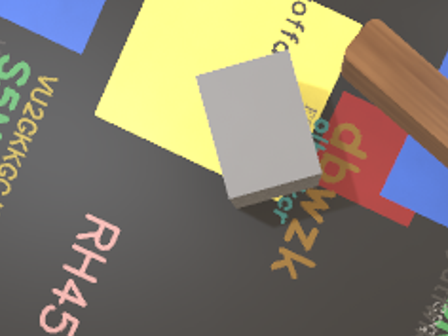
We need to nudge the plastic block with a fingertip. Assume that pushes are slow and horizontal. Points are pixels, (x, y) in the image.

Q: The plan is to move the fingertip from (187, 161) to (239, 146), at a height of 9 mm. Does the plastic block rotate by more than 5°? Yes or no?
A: No

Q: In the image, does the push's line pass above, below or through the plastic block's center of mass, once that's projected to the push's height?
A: Through it

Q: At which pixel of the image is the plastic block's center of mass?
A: (260, 134)

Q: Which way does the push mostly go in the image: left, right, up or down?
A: right
